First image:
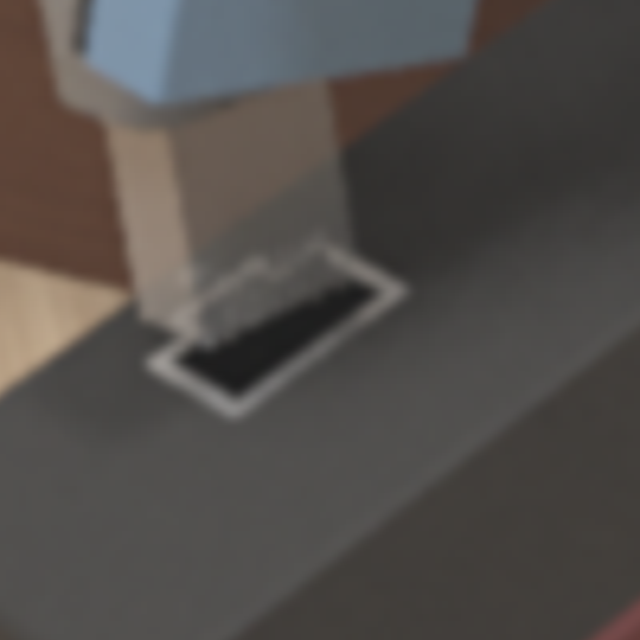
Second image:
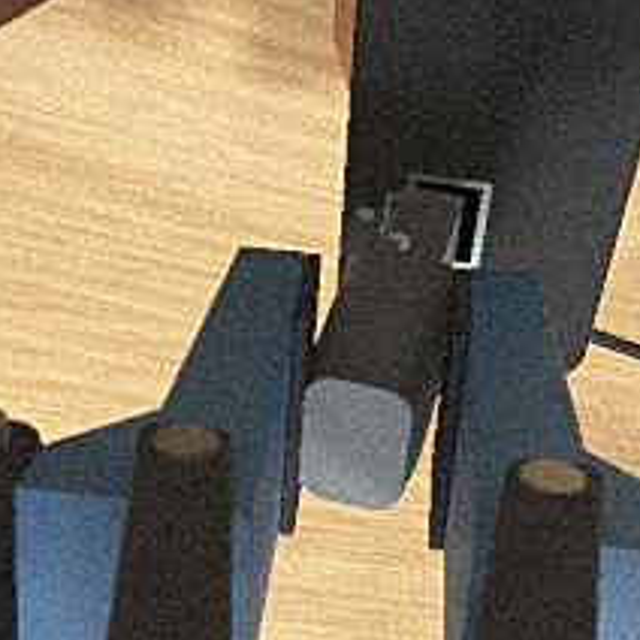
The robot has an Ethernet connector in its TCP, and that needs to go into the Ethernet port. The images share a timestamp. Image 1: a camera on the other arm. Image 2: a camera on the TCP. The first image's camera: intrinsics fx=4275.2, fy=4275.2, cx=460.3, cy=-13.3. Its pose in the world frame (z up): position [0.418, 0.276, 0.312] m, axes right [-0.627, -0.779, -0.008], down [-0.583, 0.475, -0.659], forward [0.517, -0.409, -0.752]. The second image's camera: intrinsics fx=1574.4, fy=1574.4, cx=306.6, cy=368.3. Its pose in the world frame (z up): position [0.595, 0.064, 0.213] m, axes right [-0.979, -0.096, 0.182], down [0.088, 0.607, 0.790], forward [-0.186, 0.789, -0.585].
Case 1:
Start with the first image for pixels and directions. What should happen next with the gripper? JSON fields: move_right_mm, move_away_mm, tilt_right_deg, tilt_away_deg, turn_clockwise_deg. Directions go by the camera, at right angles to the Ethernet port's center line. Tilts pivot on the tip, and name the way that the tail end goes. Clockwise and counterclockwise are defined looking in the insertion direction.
{"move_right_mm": 1.0, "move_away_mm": -1.3, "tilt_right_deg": -8, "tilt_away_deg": -11, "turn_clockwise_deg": 0}
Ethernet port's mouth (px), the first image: (277, 327)
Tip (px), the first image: (250, 299)
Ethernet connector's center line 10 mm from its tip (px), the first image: (224, 149)
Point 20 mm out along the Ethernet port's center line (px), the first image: (188, 65)
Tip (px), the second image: (427, 233)
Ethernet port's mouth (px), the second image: (444, 222)
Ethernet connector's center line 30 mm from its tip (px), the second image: (365, 410)
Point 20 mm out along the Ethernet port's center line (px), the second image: (423, 367)
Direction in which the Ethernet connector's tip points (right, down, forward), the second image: [0.25, -0.62, 0.74]
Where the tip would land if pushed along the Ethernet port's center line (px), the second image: (429, 222)
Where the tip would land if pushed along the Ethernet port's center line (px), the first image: (257, 320)
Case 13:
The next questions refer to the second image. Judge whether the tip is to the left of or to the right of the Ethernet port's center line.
Left
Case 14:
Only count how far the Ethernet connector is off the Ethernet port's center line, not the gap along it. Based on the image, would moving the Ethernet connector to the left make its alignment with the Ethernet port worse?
Yes
